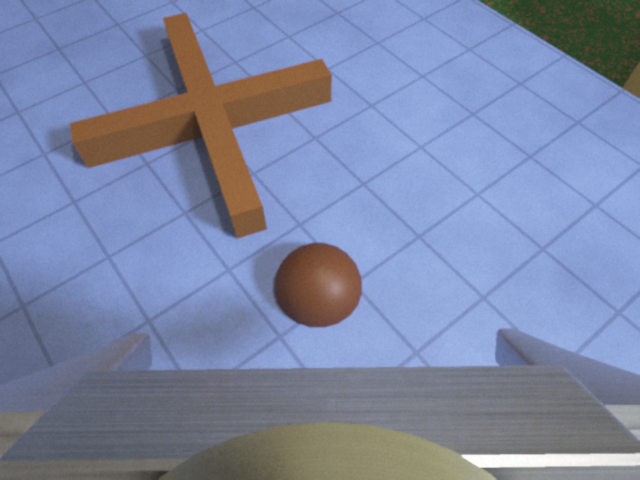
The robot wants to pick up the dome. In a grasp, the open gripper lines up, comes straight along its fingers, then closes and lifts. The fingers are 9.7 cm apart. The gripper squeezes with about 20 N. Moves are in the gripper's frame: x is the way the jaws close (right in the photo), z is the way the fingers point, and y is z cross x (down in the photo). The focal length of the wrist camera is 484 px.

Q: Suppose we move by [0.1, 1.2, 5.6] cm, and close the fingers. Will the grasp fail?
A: Yes.
